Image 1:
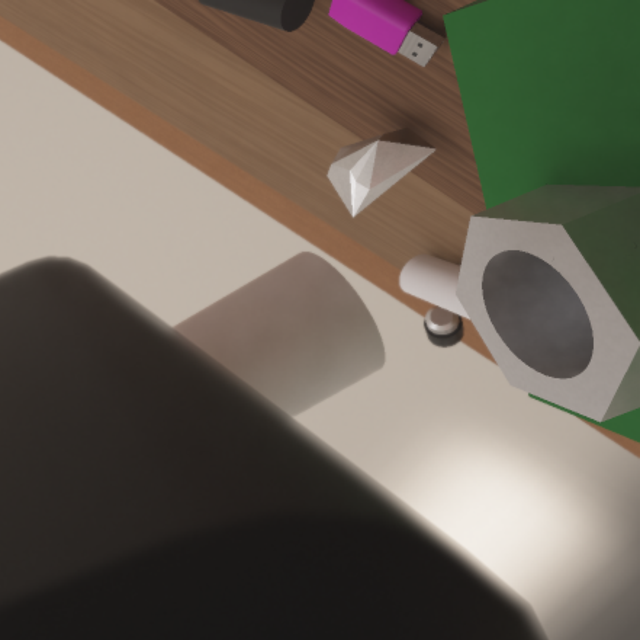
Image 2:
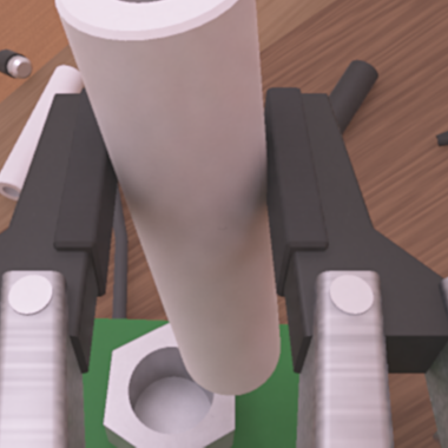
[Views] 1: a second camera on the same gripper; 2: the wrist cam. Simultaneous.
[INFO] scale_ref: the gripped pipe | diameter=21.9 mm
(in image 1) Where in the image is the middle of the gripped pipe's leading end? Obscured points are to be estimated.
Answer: [337, 311]
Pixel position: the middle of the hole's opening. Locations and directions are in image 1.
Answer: [532, 314]
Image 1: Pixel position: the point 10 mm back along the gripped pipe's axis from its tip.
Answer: [280, 343]
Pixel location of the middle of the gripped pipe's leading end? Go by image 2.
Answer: [230, 345]
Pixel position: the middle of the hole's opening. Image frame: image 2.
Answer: [171, 388]
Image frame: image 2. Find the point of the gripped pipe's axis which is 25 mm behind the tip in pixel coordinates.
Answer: [218, 289]
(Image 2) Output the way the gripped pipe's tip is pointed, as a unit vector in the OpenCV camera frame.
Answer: [0.14, 0.68, 0.72]
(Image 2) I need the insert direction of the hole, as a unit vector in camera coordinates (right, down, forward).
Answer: [0.00, 0.69, 0.72]
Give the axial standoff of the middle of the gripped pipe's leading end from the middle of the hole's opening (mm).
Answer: 29.5
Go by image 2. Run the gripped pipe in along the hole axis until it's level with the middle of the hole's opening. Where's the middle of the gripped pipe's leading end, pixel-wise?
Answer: [225, 395]
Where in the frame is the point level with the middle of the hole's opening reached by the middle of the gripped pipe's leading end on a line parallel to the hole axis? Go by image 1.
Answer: [522, 235]
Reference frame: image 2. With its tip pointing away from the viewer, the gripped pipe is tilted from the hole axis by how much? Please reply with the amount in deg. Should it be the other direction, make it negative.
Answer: +1
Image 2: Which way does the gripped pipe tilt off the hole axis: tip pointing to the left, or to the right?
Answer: right
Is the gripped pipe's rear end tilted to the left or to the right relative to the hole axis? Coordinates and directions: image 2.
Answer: left
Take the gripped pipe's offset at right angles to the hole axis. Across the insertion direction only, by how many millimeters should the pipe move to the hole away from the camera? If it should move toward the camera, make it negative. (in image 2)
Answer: +1.5 mm
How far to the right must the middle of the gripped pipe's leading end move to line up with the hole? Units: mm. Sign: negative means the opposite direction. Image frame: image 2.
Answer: -13.9
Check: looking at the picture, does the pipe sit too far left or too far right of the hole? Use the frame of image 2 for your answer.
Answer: Too far right
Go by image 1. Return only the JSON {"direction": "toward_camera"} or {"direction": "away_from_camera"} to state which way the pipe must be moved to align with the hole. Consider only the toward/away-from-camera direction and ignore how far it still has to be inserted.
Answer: {"direction": "away_from_camera"}
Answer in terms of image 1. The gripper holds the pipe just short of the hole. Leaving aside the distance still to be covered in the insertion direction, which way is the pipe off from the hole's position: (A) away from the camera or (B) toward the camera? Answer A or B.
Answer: B
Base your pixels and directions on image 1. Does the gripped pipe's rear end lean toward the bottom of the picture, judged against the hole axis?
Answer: yes
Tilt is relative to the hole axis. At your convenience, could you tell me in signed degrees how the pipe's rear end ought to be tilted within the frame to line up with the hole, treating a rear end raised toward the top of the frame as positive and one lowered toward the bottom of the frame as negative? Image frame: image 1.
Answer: +8°
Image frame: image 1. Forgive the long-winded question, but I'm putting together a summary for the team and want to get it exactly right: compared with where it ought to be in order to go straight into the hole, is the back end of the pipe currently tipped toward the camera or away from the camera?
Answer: Away
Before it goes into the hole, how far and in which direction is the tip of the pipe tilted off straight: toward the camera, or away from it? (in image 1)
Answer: 2° toward the camera
